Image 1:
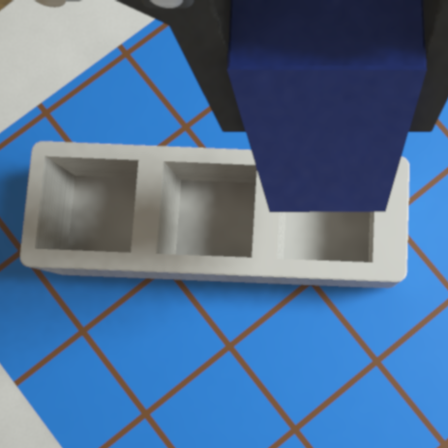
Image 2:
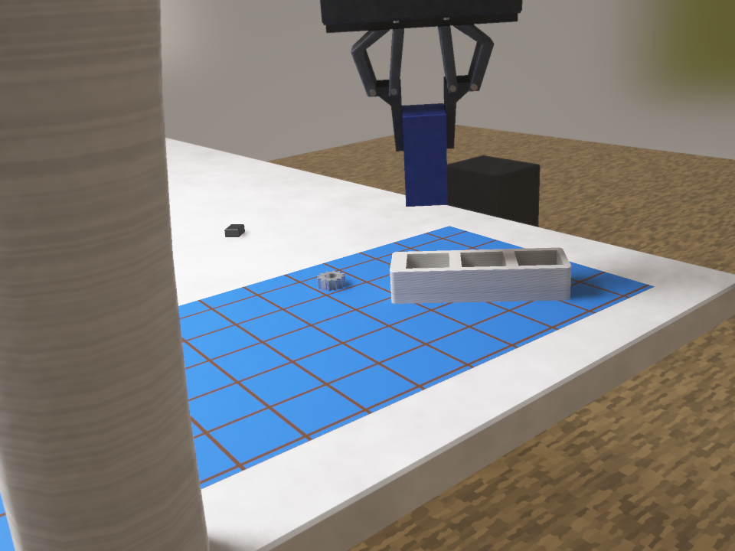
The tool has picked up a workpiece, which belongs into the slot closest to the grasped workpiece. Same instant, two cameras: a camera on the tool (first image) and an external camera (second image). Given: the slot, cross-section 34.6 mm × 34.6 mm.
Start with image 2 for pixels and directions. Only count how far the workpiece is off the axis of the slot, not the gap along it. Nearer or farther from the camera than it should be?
nearer
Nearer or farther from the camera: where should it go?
farther
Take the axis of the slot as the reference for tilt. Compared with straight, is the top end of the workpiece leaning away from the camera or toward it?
Toward
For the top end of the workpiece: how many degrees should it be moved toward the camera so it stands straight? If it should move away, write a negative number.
-7°
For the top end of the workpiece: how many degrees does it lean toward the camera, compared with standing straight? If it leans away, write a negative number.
+7°
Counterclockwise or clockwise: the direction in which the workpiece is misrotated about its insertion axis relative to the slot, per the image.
counterclockwise
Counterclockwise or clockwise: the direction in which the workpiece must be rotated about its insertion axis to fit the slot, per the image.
clockwise
